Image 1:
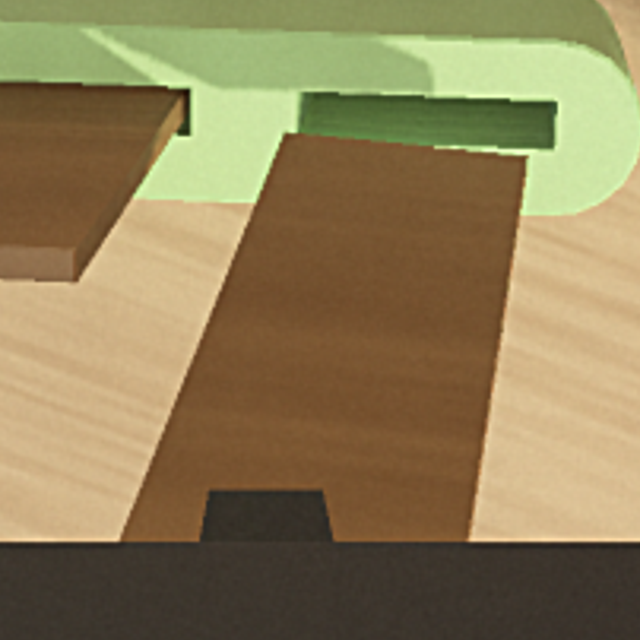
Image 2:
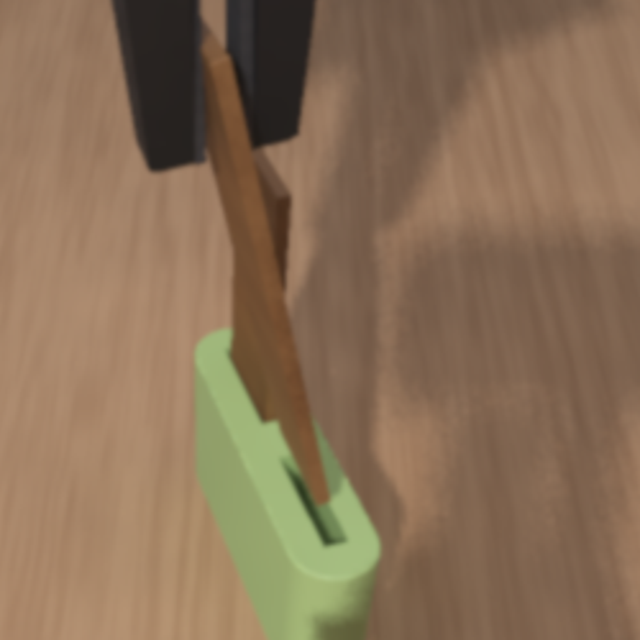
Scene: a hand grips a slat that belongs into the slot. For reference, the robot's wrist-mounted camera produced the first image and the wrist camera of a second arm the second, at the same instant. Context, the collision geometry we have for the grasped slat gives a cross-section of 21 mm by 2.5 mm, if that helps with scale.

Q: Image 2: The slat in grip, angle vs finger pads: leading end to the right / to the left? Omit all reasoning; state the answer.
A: Right

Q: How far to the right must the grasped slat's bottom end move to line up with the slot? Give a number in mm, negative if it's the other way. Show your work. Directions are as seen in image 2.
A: Leading end at x=304, y=465, slot at x=312, y=498
Gap along the axis ≈ 6.7 mm
Pushed straight in, it lands at x=302, y=494
Its miss has a component of 11.0 px to the left
Scale that way ≈ 5.72 px/mm
Offset = 11.0 / 5.72 = 1.9 mm
Answer: 1.9

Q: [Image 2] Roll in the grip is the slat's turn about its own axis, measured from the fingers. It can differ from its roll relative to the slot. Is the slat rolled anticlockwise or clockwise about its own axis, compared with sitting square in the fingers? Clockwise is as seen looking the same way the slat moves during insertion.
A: Clockwise

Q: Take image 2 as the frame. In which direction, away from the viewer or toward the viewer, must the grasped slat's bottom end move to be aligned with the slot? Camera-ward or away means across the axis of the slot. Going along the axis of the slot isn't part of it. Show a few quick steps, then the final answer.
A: Image 2: leading end at x=304, y=465, slot at x=312, y=498
Image 1: leading end at x=404, y=155, slot at x=425, y=120
Let g be the gap along the axis, d the offset away from image 2's camera, and s the offset to the right in image 2
s ≈ -1.9 mm
In image 2 it looks 5.3 mm out along the axis: 0.72 g + 0.7 d = 5.3
In image 1 it looks -1.3 mm across the axis (right is positive): -0.95 d + 0.31 s = -1.3
Solving: g = 6.6 mm, d = 0.7 mm
Answer: Toward

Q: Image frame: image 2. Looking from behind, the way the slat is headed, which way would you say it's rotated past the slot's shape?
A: Clockwise.

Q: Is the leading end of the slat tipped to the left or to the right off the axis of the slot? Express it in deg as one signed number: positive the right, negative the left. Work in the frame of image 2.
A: 14

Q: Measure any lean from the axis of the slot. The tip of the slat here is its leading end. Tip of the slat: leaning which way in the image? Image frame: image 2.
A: Right
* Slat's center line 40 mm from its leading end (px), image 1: x=327, y=432
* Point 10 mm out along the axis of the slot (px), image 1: x=421, y=149
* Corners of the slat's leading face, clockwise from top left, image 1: x=284, y=130, x=528, y=154, x=526, y=179, x=284, y=155
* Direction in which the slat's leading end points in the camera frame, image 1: [0.19, -0.46, 0.87]
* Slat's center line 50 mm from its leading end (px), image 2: x=240, y=203
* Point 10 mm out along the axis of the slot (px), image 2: x=317, y=455
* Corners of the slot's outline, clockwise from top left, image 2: x=278, y=457, x=302, y=452, x=349, y=541, x=324, y=547
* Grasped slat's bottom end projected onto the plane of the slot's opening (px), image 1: x=408, y=135

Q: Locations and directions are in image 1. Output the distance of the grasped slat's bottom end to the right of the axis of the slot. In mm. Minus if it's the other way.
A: -1.5

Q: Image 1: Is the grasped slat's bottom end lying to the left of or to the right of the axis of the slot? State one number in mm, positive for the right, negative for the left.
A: -1.5
